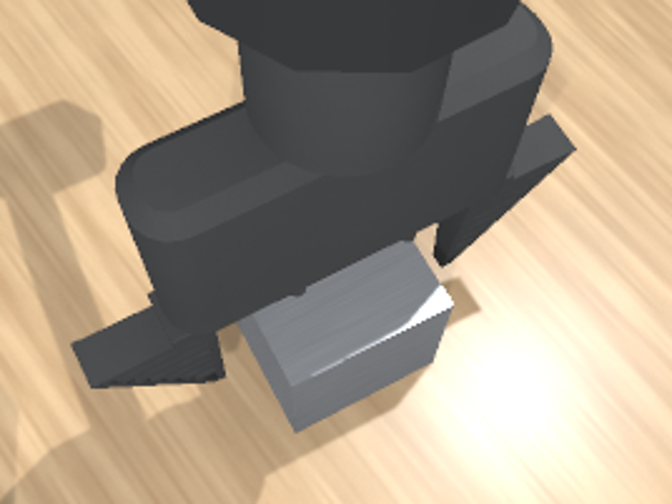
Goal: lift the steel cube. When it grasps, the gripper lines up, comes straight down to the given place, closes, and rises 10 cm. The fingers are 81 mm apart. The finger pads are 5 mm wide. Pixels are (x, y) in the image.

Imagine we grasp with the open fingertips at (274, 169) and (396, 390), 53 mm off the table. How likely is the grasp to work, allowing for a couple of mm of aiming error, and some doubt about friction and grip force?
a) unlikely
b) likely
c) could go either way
c
